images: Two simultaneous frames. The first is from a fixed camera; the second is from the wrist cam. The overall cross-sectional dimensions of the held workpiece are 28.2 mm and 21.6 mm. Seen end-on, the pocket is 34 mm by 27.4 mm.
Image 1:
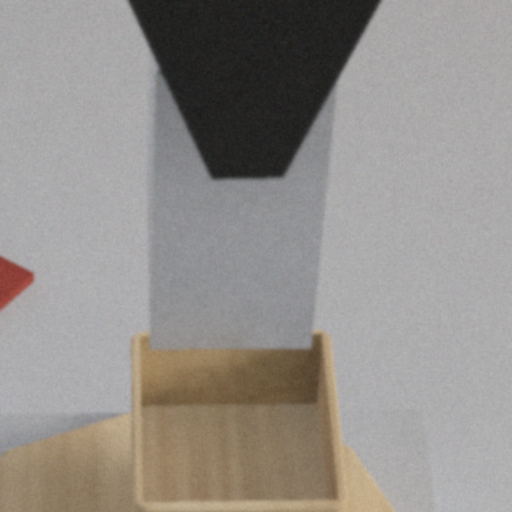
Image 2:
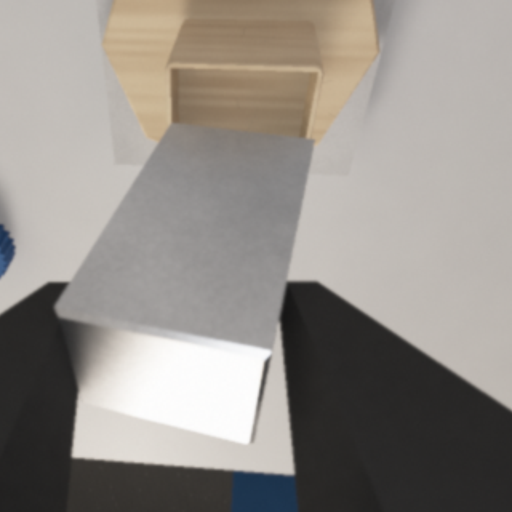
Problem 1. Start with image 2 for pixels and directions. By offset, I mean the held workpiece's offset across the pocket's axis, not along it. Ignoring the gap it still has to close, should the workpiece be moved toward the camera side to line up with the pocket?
No
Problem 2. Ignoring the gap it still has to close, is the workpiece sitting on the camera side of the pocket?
Yes
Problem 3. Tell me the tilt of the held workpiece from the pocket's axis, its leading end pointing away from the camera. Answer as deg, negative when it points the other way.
-1
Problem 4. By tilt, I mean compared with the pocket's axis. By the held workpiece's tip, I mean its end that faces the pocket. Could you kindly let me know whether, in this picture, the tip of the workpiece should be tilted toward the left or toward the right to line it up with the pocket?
The tip should be tilted toward the left.
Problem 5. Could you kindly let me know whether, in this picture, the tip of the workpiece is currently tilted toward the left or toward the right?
The tip is tilted toward the right.
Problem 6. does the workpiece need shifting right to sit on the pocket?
no
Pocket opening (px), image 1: (235, 414)
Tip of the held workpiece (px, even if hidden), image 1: (226, 271)
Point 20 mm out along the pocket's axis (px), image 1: (238, 313)
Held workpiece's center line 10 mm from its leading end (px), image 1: (229, 224)
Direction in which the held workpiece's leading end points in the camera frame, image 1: [-0.01, 0.66, 0.75]
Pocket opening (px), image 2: (238, 127)
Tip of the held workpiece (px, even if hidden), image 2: (237, 178)
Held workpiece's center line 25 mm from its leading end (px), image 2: (209, 251)
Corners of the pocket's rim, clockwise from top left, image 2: (170, 67), (318, 72), (298, 179), (172, 173)
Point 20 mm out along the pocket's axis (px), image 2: (234, 168)
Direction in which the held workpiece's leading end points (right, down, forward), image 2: [0.28, -0.71, 0.65]
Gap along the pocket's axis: 27 mm
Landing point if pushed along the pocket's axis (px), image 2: (242, 120)
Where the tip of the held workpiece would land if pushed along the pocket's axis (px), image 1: (223, 411)
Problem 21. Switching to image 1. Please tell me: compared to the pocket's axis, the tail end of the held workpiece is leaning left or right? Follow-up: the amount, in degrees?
Right, 1°
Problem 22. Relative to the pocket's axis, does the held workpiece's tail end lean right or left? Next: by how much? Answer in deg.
Right, 1°
